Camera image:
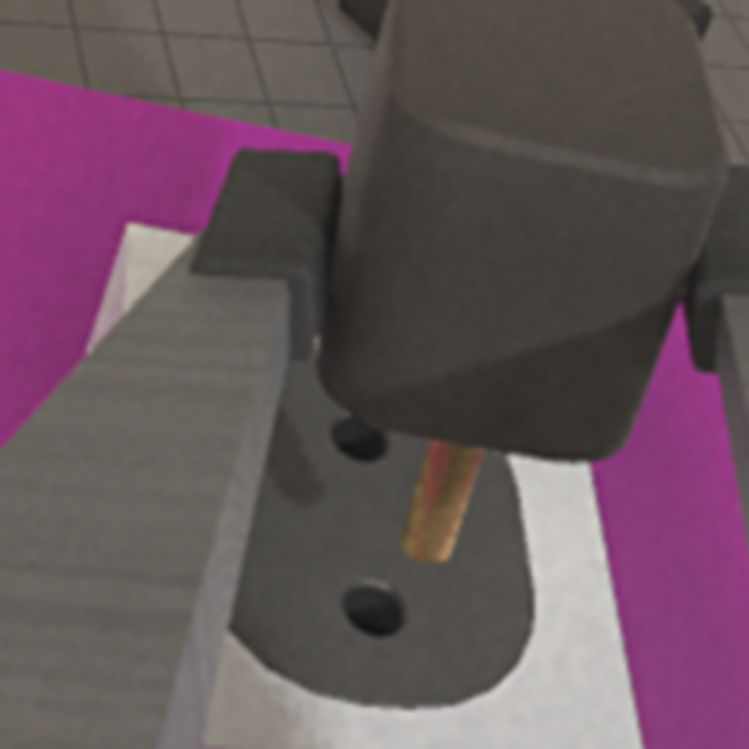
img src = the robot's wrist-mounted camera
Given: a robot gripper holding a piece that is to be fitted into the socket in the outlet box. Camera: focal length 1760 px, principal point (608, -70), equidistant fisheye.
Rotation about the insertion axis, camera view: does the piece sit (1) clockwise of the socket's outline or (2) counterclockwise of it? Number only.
1
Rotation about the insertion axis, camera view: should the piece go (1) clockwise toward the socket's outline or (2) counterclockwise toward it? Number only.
2
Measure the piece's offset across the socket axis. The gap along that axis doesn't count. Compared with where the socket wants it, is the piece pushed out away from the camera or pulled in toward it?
Pulled in
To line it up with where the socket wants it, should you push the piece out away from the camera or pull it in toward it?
Push out
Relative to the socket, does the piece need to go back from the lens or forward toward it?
Back from the lens, 1.2 mm.
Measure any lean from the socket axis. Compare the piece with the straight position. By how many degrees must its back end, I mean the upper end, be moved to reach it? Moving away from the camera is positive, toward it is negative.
-10°
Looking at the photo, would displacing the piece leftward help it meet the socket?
Yes
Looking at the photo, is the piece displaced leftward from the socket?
No
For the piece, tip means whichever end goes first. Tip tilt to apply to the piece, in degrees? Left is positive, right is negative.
+10°
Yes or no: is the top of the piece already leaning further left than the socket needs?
yes
